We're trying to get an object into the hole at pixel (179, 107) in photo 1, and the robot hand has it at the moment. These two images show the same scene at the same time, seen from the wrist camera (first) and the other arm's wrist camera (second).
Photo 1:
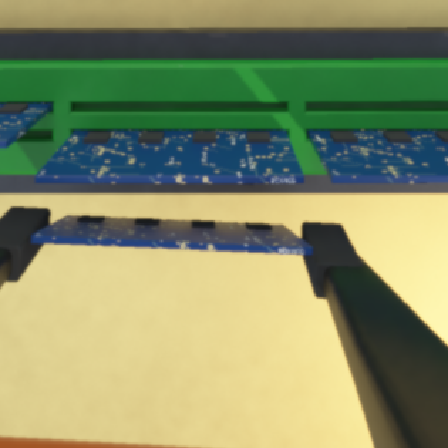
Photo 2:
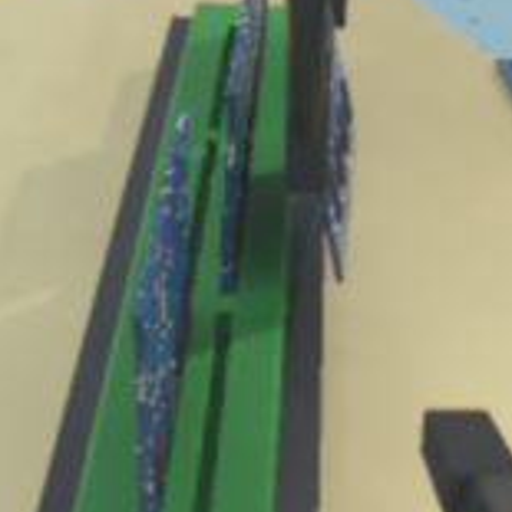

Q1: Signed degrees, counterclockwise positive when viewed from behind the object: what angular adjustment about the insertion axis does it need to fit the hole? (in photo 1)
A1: +3
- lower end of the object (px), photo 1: (175, 222)
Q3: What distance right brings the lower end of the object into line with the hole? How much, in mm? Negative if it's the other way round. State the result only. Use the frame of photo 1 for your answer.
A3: 0.9
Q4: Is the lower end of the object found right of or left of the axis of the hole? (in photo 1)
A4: left
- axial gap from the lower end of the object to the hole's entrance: 3.3 mm
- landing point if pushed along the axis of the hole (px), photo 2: (347, 219)
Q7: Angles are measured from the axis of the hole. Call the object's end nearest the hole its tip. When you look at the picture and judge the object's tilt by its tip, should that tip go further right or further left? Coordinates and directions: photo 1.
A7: The tip should go further right.
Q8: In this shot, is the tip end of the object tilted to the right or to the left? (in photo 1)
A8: It's tilted to the left.
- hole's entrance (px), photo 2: (201, 208)
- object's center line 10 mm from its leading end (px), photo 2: (339, 164)
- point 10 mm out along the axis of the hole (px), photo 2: (201, 168)
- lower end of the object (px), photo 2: (348, 205)
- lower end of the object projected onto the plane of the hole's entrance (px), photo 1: (176, 218)
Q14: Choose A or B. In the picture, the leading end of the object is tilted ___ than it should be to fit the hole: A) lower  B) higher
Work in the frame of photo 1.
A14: A
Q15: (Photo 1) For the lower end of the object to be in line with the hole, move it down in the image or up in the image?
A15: up
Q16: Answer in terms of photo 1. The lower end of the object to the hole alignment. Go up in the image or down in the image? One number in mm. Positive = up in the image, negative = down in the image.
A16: 30.6
